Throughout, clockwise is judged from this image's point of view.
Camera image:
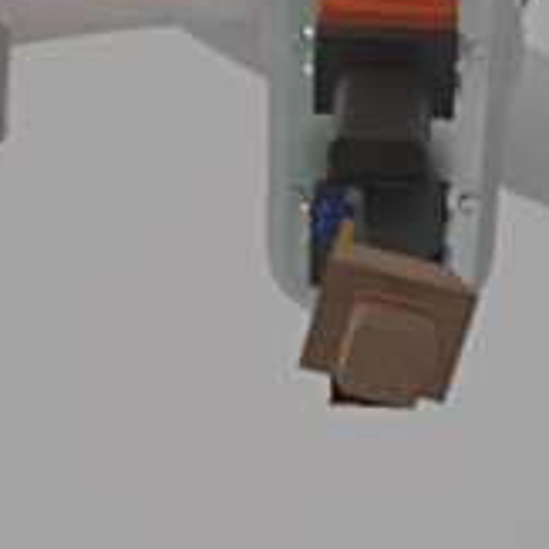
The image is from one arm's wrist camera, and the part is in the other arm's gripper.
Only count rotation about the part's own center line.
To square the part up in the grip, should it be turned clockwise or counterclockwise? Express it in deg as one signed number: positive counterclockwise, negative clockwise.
13

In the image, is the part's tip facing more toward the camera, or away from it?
Toward
